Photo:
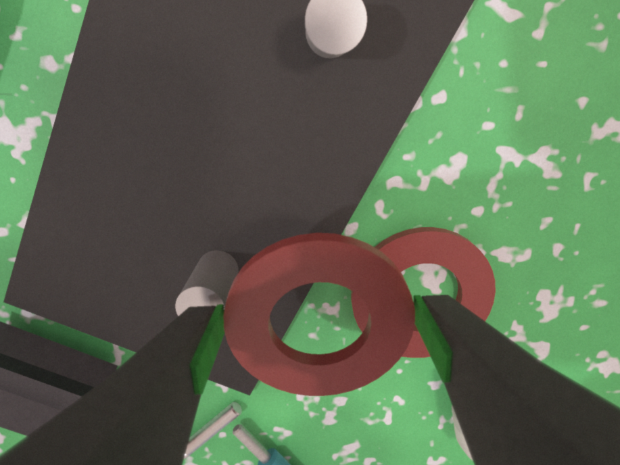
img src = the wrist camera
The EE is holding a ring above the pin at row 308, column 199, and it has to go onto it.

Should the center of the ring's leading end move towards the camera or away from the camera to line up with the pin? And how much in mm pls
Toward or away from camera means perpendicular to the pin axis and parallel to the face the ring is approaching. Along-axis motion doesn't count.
6.6 mm away

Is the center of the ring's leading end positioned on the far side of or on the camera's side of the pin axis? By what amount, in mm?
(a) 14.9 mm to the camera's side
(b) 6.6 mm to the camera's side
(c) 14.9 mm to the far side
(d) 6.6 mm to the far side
b

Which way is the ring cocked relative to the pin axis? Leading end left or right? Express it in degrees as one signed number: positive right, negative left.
-1.5

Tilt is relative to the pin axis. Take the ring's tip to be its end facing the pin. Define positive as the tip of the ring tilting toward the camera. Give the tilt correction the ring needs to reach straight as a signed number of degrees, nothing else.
-4.5

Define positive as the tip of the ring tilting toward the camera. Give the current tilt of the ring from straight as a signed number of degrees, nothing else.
4.5

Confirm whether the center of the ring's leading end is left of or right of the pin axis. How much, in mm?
28.5 mm right

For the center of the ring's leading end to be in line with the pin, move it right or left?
Left

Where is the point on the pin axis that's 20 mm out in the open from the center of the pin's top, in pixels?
[176, 359]

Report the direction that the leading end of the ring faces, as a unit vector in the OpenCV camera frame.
[-0.03, -0.44, 0.90]

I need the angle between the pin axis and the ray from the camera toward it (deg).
33.4

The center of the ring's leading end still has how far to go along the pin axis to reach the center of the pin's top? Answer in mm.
4.0 mm

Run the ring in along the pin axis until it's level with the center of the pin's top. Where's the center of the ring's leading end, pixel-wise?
[318, 306]
